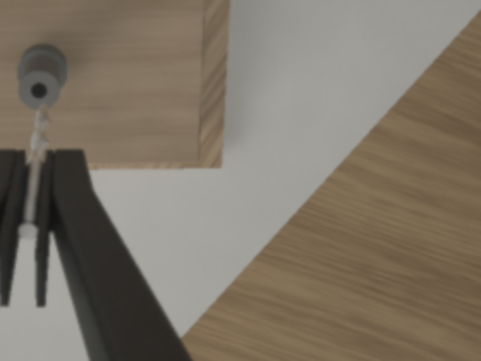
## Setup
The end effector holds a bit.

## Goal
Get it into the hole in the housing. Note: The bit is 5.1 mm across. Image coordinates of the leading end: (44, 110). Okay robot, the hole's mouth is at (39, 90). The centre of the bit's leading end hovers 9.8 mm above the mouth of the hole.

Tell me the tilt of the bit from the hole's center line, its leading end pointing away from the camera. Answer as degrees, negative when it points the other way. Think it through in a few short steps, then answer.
If it were straight, the bit would be seen about 24° from end-on
It's seen about 27° from end-on
Its back end leans 27 - 24 = 3° away from the camera, so its leading end points toward the camera
Answer: -3

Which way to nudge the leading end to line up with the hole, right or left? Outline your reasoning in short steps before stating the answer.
Leading end at (44, 110), hole at (39, 90)
Gap along the axis ≈ 9.8 mm
Pushed straight in, it lands at (46, 98)
Its miss has a component of 7.9 px right
Scale that way ≈ 3.08 px/mm
Offset = 7.9 / 3.08 = 2.6 mm
Answer: left

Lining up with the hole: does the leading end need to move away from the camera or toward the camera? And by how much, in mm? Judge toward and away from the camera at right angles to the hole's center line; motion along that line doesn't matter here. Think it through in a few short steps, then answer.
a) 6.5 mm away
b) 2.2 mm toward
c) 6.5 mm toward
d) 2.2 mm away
Leading end at (44, 110), hole at (39, 90)
Gap along the axis ≈ 9.8 mm
Pushed straight in, it lands at (46, 98)
Its miss has a component of 6.2 px away from the camera
Scale that way ≈ 2.86 px/mm
Offset = 6.2 / 2.86 = 2.2 mm
Answer: b
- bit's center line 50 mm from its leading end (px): (30, 210)
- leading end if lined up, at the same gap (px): (37, 102)
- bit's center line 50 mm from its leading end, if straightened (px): (31, 201)
